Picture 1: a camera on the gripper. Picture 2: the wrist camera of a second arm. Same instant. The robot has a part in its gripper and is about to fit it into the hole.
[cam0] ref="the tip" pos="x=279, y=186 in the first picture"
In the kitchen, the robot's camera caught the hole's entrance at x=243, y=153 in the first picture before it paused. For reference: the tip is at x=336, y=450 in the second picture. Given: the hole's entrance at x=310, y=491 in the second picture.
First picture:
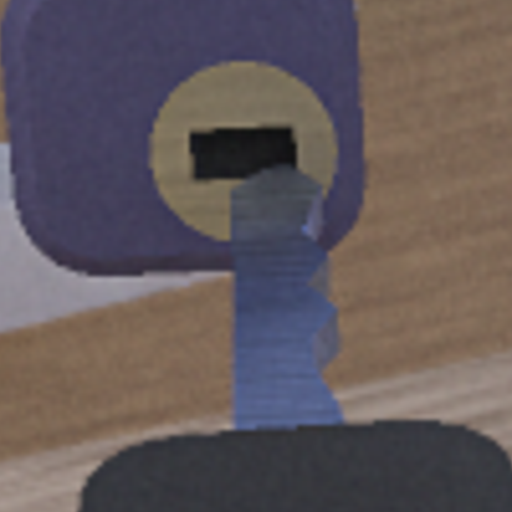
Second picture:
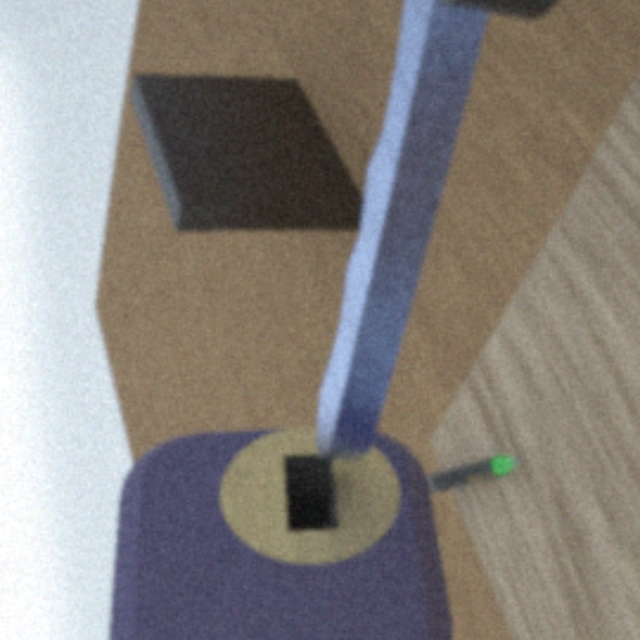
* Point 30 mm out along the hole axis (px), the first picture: x=226, y=297
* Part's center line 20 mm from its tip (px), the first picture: x=288, y=335
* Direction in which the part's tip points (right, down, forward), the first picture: [0.03, -0.46, 0.89]
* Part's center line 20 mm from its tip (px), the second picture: x=399, y=193
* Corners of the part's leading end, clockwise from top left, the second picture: x=316, y=439, x=354, y=441, x=357, y=461, x=318, y=458
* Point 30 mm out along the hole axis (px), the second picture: x=303, y=70
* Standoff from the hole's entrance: 1.5 mm
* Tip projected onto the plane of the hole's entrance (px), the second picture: x=336, y=465
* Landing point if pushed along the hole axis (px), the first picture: x=279, y=180

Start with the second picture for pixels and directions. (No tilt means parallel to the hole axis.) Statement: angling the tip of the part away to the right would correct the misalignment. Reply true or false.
true

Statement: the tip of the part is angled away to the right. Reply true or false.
false

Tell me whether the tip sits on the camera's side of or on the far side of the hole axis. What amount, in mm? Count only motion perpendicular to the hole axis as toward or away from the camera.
Far side, 2.4 mm

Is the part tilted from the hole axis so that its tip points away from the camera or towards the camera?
Towards
